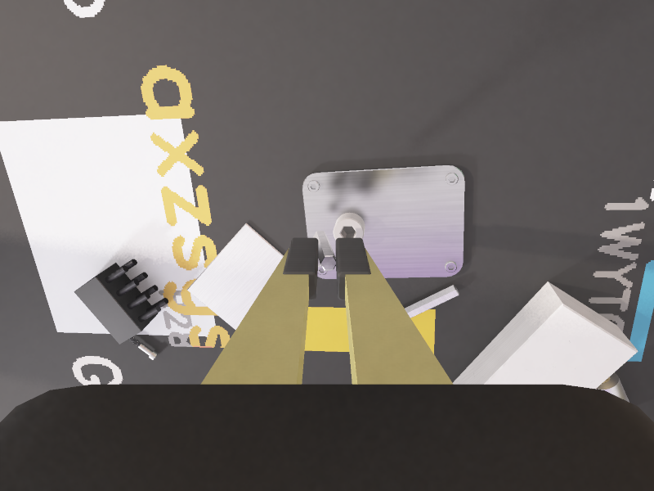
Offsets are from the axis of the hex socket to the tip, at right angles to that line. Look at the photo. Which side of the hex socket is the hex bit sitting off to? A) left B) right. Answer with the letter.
A
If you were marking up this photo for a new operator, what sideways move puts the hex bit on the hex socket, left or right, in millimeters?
Right, 10.4 mm
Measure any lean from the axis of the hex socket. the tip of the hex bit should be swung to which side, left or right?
right
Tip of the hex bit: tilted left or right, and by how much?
Left by 10°
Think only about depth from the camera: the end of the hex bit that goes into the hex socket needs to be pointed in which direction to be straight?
Toward the camera
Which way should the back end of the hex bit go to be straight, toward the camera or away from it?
Away from the camera, by 11°.
